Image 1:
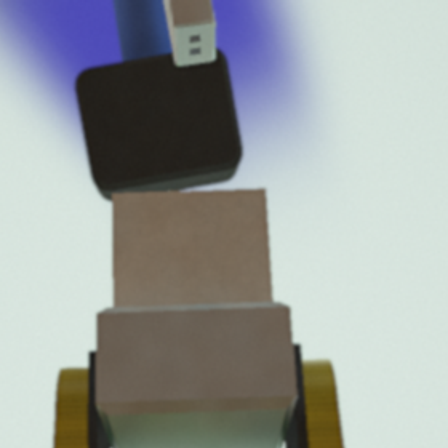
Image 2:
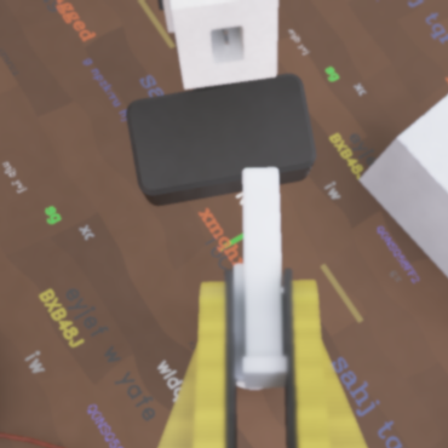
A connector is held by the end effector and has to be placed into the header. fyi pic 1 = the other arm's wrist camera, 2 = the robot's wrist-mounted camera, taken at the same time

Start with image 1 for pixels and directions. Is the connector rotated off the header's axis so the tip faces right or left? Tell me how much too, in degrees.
Right, 8°
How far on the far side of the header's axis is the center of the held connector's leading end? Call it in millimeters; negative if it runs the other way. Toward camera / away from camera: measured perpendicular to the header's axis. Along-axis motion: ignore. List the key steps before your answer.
Tip at [195, 45], header at [190, 233]
Gap along the axis ≈ 25.6 mm
Pushed straight in, it lands at [202, 235]
Its miss has a component of 1.9 px away from the camera
Scale that way ≈ 4.16 px/mm
Offset = 1.9 / 4.16 = 0.5 mm
Final answer: 0.5
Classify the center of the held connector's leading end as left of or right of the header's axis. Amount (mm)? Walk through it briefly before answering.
Tip at [195, 45], header at [190, 233]
Gap along the axis ≈ 25.6 mm
Pushed straight in, it lands at [202, 235]
Its miss has a component of 12.3 px right
Scale that way ≈ 8.92 px/mm
Offset = 12.3 / 8.92 = 1.4 mm
Final answer: Right, 1.4 mm
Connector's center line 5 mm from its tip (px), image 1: [188, 10]
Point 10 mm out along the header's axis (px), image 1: [187, 155]
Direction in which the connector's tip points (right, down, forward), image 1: [0.16, 0.95, -0.28]
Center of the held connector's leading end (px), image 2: [260, 180]
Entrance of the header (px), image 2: [227, 45]
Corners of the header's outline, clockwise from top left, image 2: [209, 29], [243, 25], [244, 60], [213, 64]
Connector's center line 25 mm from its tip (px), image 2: [264, 345]
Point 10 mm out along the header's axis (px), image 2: [236, 96]
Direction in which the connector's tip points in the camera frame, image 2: [-0.01, -0.94, 0.33]
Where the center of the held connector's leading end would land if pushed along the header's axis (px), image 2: [236, 42]
